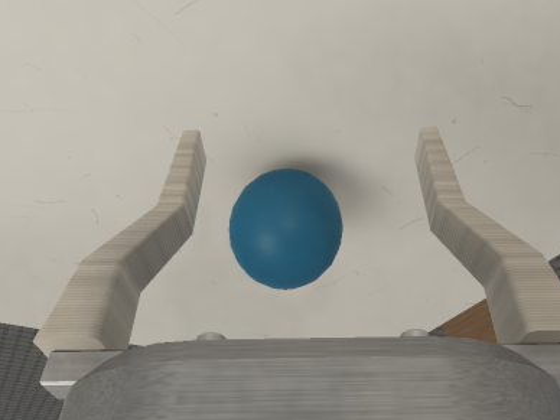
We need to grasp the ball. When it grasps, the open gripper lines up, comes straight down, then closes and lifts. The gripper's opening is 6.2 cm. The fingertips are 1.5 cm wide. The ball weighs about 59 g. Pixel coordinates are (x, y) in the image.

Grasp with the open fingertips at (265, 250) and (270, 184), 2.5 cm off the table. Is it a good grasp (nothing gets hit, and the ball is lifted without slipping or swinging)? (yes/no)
yes
